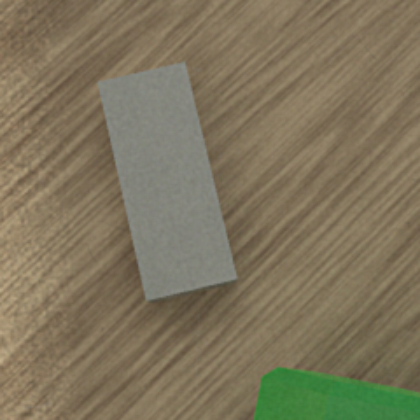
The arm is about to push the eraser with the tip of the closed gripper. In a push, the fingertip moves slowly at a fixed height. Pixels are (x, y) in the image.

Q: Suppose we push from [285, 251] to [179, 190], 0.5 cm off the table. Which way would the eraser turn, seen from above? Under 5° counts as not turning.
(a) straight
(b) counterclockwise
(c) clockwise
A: c
